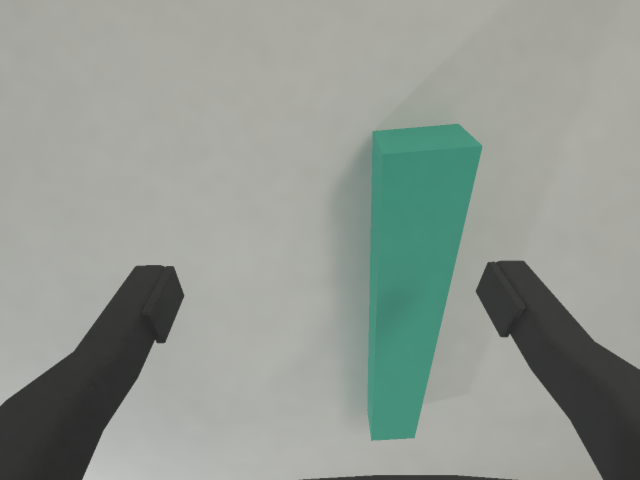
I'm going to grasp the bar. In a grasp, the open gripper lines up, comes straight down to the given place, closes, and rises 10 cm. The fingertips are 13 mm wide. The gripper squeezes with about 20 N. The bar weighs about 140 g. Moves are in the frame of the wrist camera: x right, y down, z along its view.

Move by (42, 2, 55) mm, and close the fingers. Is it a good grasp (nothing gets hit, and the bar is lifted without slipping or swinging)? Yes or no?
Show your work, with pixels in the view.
Open fingertips: (316, 269) and (511, 267)
Their height above the table: 7 mm
Way in: clear.
The fingers overlap it by 14 mm from their tips.
Width at the pads: 32 mm
Once gripped, the pads press on it head-on.
Weight: about 140 g
Center of mass: (400, 334), 47 mm horizontally from the middle of where it's gripped
The pads can hold that.
Answer: Yes
